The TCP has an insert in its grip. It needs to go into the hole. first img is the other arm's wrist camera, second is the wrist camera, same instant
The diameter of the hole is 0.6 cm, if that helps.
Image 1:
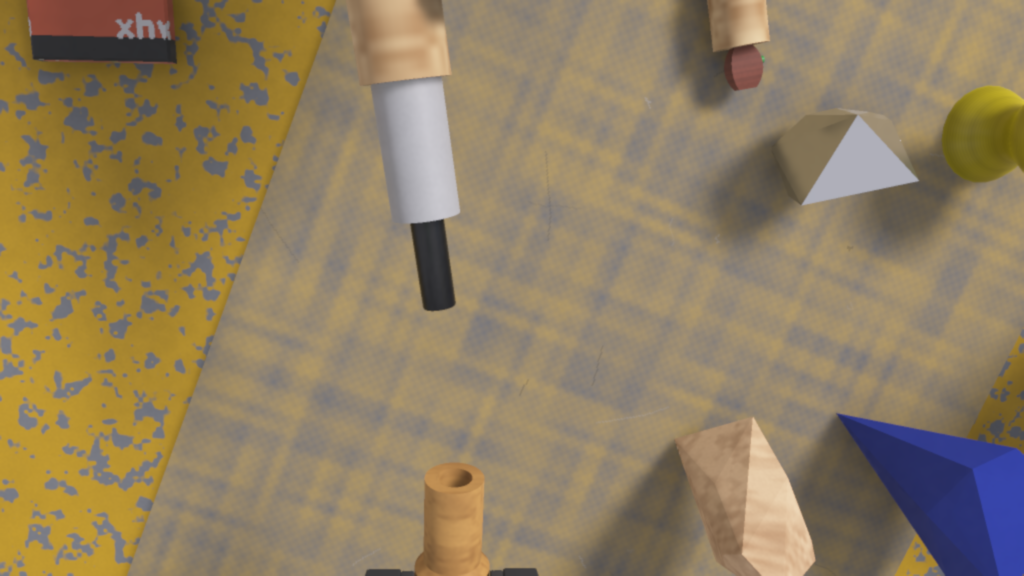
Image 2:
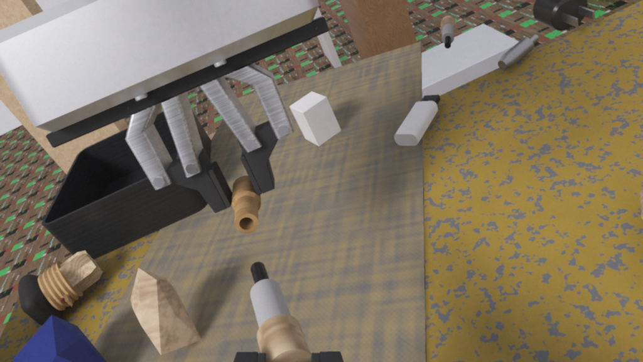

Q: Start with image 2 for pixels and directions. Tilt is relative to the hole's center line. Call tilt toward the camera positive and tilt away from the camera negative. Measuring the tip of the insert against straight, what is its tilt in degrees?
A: -1.6°

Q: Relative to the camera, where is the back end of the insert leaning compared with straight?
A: Toward the camera

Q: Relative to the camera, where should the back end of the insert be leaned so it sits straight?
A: Away from the camera

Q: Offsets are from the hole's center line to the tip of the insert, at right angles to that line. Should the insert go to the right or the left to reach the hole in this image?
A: The left

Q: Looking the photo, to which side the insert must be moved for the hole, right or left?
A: Left

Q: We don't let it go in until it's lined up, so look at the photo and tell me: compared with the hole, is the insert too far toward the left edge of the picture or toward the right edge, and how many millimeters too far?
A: Toward the right edge, 3.8 mm

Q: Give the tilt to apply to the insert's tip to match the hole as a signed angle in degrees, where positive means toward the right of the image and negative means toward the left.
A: +9.3°

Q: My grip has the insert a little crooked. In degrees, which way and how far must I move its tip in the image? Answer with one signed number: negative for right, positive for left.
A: -9.3°

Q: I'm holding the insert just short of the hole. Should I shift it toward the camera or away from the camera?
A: I should shift it toward the camera.
